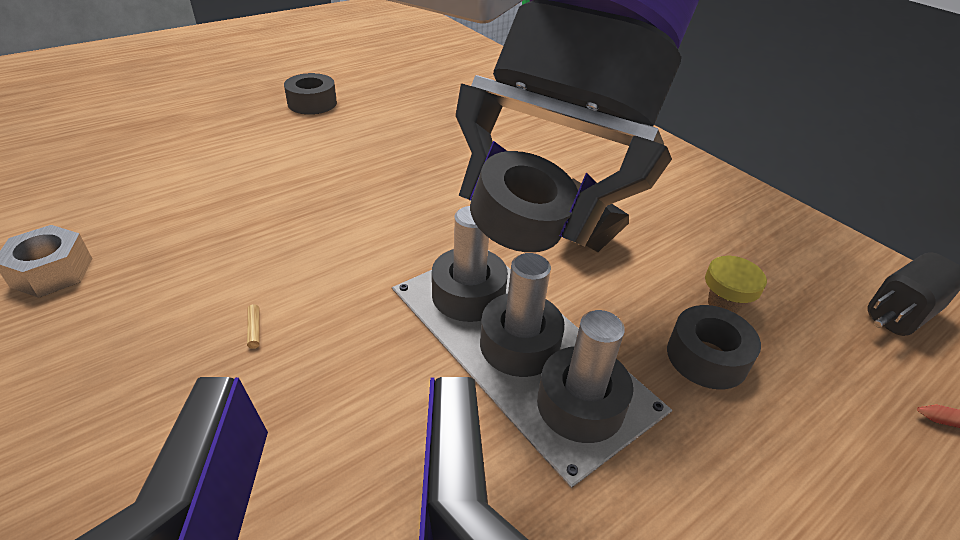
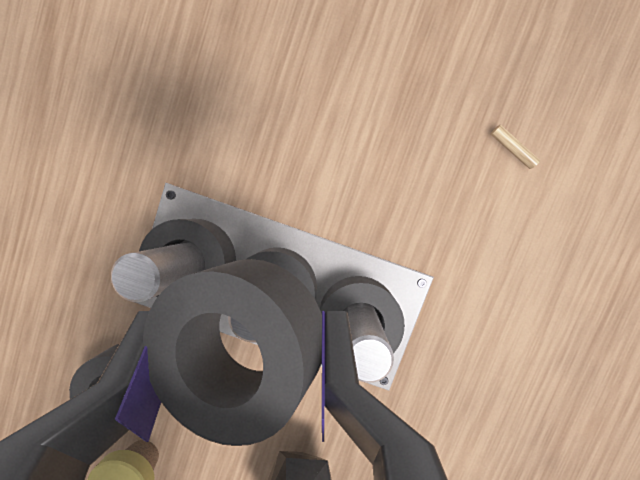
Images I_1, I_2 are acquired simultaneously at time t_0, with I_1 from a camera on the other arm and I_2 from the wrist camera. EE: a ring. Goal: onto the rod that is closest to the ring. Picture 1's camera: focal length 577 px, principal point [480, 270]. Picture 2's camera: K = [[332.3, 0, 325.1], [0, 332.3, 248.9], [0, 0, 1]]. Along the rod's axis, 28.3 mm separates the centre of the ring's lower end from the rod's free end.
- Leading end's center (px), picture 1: [517, 216]
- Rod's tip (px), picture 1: [531, 263]
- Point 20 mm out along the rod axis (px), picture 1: [536, 231]
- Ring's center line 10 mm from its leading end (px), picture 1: [523, 200]
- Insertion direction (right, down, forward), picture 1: [-0.05, 0.75, 0.66]
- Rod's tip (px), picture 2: [251, 319]
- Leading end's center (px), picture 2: [255, 332]
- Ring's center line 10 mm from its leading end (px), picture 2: [238, 345]
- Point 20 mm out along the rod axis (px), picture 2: [237, 338]
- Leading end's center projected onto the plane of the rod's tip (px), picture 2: [272, 306]
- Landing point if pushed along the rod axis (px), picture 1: [511, 263]
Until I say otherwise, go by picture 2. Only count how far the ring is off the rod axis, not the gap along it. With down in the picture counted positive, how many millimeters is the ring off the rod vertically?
-5.4 mm
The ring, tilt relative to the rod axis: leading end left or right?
Right
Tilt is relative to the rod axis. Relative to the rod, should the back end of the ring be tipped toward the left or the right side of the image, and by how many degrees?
Toward the right side, 14 degrees
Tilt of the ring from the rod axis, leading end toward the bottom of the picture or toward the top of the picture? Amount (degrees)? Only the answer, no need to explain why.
1° up
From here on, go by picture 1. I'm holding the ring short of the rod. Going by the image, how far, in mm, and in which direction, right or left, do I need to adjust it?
9.6 mm, right
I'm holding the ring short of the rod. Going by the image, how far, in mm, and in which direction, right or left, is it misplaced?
9.6 mm, left
